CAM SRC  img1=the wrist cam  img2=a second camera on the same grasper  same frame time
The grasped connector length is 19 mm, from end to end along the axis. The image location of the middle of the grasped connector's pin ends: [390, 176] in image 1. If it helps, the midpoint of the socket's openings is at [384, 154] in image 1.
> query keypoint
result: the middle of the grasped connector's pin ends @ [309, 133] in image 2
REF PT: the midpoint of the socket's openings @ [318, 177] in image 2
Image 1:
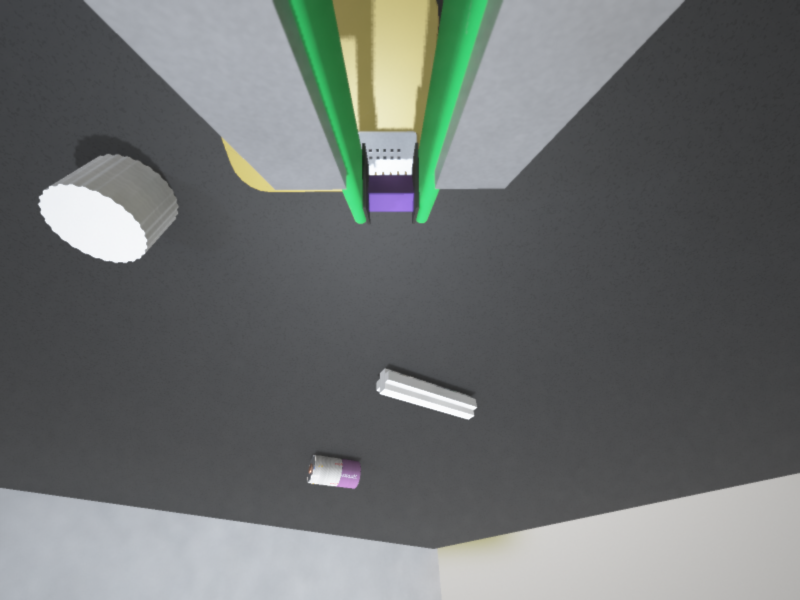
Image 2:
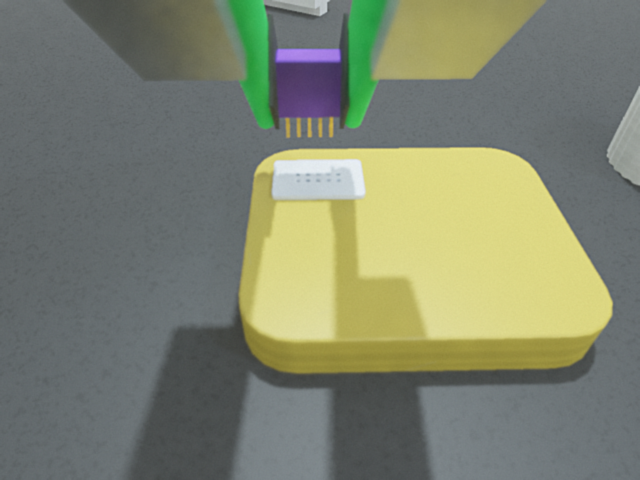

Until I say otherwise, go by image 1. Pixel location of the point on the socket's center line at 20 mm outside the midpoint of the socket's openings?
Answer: [384, 178]
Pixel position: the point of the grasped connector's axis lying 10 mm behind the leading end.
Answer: [390, 189]
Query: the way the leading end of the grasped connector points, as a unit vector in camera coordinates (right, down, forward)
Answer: [-0.02, -0.70, 0.71]
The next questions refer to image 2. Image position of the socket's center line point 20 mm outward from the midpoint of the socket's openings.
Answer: [318, 103]
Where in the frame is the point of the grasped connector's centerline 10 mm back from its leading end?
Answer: [309, 94]
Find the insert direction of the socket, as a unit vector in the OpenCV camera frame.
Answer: [0.00, 0.72, 0.69]
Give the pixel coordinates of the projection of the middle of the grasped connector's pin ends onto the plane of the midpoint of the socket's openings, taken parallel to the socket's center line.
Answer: [310, 169]
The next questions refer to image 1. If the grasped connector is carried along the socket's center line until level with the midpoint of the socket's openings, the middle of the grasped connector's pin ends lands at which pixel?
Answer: [390, 163]
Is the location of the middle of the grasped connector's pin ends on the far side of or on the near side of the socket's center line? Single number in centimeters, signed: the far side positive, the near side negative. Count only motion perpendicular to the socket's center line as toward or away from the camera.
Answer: 0.33
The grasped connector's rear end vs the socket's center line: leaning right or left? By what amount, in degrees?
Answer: 0 degrees
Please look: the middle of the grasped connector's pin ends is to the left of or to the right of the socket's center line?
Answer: Right
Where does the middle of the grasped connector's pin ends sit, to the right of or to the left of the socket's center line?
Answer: Right
